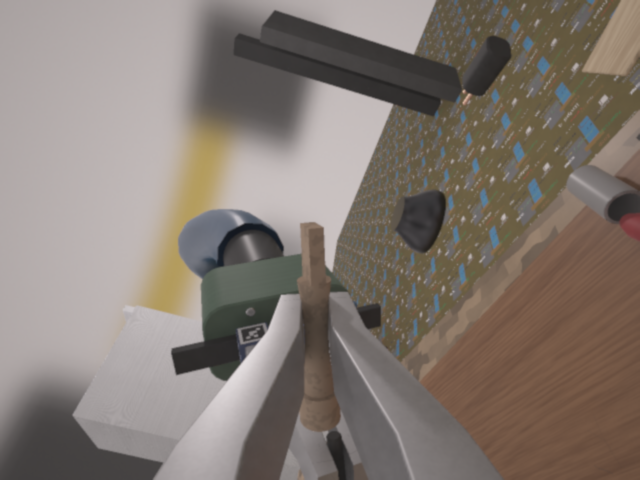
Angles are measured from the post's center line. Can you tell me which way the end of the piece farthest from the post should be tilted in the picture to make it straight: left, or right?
Left
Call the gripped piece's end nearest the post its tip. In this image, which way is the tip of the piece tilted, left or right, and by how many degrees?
Left, 3 degrees
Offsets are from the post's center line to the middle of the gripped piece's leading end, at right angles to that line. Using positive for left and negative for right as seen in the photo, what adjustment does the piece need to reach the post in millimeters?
-4 mm
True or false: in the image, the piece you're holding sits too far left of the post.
True
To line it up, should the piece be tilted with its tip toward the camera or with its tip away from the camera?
Tilt it 3° with its tip toward the camera.
